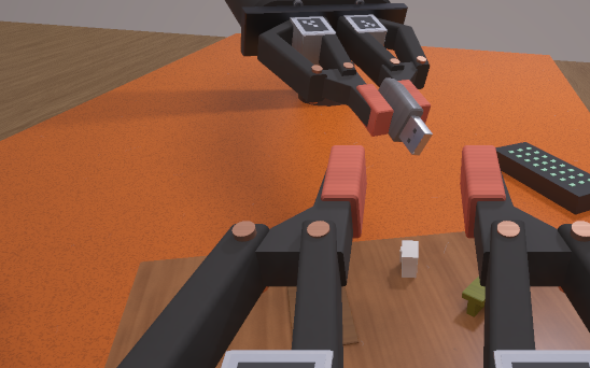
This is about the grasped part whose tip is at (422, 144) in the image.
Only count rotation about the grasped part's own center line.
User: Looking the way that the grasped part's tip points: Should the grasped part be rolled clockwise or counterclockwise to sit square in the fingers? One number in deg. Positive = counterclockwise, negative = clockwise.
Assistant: -15
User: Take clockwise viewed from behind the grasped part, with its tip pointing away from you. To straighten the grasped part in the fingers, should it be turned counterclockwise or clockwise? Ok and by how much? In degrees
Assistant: 15° clockwise
